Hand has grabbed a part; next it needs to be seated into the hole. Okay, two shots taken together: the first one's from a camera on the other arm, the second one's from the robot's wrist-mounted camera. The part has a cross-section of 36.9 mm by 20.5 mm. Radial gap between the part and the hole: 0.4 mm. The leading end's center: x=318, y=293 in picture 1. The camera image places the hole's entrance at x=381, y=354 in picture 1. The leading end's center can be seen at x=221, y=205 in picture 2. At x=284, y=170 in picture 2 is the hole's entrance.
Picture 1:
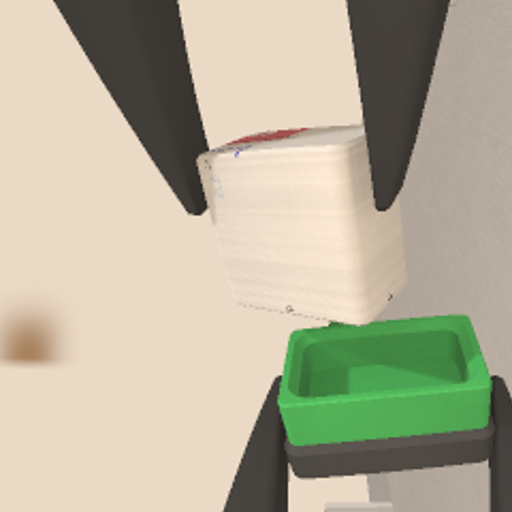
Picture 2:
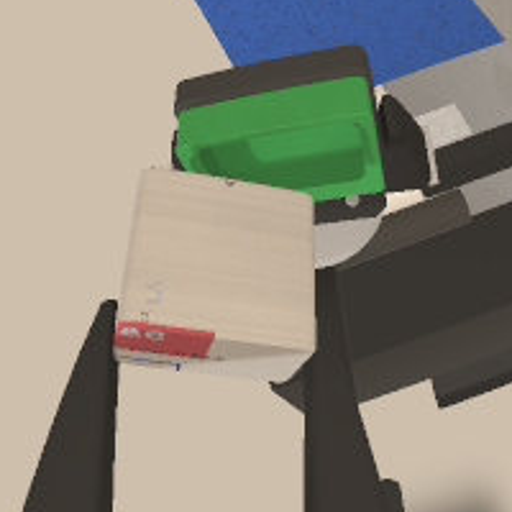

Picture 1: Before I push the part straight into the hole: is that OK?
Not yet. Roll the part 30° counterclockwise, as seen from its rear end. Shift the part 12.2 mm right and 8.7 mm to the near side. Then slide it straight in.

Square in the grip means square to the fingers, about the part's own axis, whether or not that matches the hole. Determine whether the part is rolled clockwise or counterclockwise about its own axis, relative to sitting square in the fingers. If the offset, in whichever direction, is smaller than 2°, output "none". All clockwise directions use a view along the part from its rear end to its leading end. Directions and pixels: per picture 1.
clockwise
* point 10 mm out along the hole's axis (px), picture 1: x=377, y=317
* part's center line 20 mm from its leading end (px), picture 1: x=302, y=210
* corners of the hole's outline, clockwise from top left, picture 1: x=303, y=336, x=455, y=321, x=472, y=376, x=295, y=393
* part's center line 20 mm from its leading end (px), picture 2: x=215, y=285
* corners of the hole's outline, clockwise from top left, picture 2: x=193, y=156, x=357, y=126, x=369, y=185, x=223, y=208
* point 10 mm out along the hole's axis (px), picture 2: x=286, y=203
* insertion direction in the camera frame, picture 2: [0.02, -0.91, 0.41]
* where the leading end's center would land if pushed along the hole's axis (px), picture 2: x=222, y=159
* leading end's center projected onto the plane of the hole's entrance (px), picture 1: x=326, y=340
